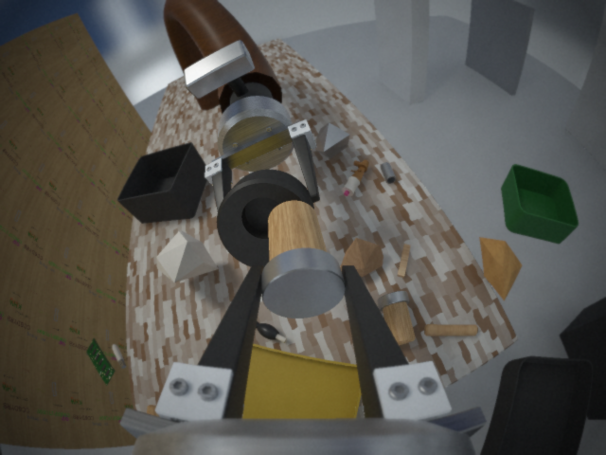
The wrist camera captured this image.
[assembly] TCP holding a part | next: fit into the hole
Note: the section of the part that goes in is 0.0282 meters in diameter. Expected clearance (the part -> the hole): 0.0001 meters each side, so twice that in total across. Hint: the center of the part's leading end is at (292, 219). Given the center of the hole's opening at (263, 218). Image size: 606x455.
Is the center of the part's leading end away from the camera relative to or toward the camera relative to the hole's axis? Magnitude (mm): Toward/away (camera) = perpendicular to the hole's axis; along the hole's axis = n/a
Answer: Toward, 9 mm
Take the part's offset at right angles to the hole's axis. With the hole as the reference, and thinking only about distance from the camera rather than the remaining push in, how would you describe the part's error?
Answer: Closer to the camera than the target
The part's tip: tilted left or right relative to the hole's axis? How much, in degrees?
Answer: Left, 10°
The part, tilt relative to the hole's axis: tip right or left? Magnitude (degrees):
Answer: Left, 10°
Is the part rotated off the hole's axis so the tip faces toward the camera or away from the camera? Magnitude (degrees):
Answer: Toward, 12°
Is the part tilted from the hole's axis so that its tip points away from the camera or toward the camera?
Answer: Toward
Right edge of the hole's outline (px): (285, 223)
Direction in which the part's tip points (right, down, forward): [-0.12, -0.62, 0.77]
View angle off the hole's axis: 25°
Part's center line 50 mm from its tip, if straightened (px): (288, 267)
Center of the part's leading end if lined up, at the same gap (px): (261, 226)
